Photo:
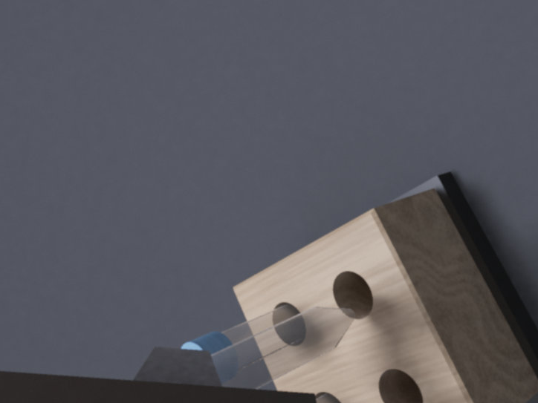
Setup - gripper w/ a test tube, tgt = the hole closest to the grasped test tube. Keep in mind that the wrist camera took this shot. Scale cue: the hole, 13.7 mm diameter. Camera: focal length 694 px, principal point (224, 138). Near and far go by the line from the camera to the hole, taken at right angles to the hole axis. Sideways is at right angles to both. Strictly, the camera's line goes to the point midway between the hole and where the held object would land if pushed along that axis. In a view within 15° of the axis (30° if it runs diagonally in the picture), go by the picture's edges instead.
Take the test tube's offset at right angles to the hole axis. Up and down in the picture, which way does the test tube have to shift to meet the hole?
Up
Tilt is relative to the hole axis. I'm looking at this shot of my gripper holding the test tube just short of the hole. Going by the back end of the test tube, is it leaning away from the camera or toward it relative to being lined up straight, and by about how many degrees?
Away from the camera, 10°
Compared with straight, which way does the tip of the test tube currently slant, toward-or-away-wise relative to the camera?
Toward the camera
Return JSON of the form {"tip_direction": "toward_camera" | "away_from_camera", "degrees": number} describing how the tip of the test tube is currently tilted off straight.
{"tip_direction": "toward_camera", "degrees": 10}
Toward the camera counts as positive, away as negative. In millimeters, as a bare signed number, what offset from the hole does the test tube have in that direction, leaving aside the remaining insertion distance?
4
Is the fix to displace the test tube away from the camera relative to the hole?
Yes
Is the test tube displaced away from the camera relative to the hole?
No
